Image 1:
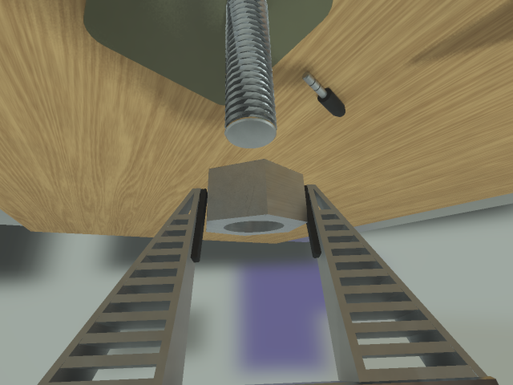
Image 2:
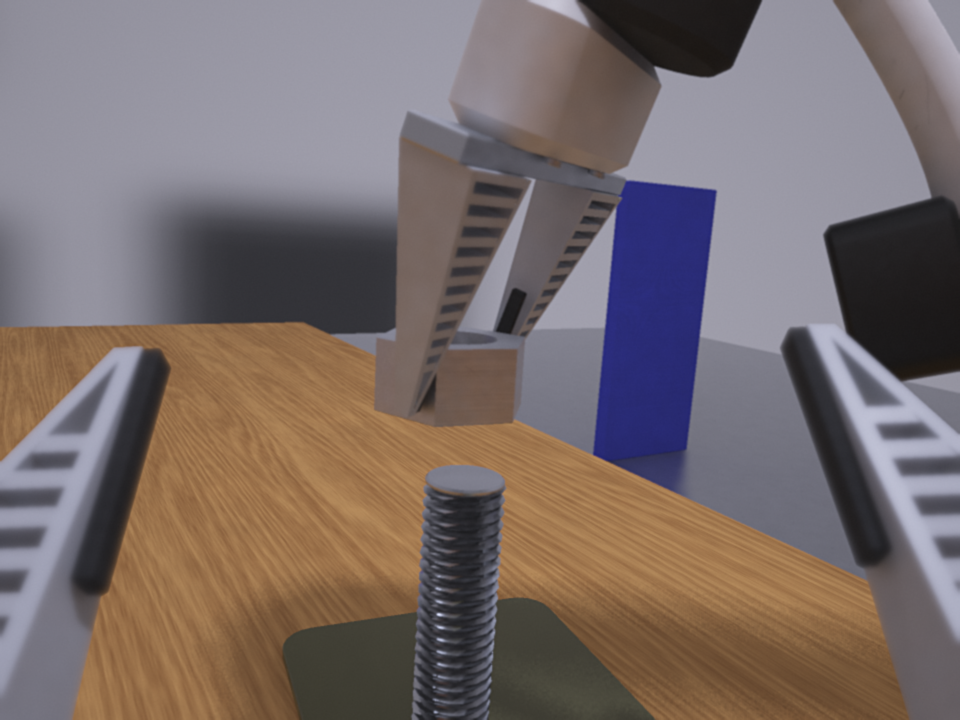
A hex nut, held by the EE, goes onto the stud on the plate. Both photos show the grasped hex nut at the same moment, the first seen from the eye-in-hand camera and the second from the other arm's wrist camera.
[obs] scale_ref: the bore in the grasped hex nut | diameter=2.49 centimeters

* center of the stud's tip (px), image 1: [251, 135]
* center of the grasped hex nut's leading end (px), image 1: [252, 181]
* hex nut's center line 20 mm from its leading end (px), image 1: [253, 226]
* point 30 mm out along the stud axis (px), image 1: [253, 199]
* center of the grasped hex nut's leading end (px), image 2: [450, 407]
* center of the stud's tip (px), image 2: [465, 477]
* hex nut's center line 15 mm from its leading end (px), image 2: [452, 356]
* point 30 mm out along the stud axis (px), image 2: [471, 374]
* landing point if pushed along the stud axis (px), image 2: [446, 472]
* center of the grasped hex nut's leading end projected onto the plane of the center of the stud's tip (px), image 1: [251, 143]
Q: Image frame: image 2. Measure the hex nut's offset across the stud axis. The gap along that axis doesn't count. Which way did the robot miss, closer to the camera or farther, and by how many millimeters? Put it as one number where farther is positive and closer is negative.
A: +2.9 mm
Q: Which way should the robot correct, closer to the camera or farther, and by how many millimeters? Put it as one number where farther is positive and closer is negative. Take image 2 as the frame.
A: -2.9 mm
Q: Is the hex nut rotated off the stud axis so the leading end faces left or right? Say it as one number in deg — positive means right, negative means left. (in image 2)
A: 0
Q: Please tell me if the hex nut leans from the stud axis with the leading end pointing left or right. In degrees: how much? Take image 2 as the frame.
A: 0°
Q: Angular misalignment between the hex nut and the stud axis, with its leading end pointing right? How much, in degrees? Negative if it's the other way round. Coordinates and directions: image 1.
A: 0
